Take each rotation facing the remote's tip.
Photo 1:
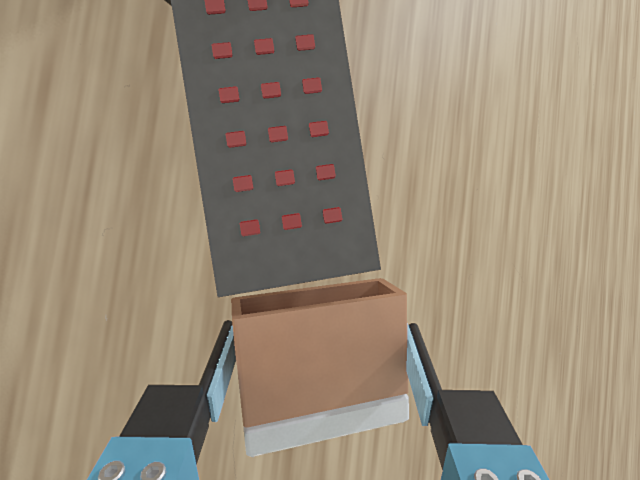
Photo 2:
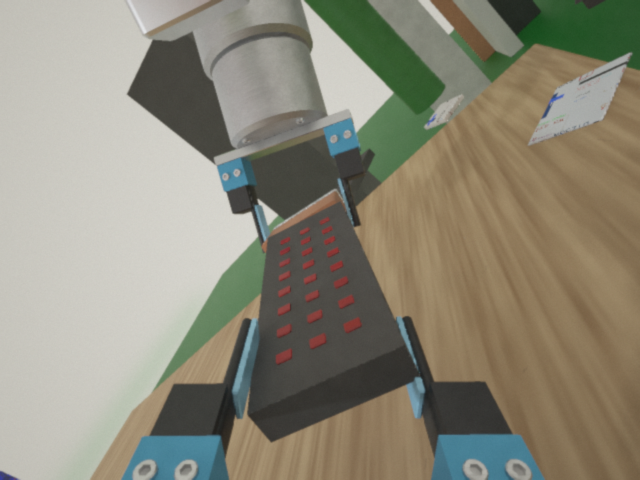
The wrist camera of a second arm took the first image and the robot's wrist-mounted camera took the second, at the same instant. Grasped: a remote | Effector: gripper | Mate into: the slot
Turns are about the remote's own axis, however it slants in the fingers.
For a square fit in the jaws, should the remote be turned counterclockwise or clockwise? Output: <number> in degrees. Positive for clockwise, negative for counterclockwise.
-26

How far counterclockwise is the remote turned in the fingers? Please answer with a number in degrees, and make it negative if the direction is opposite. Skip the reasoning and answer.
-26
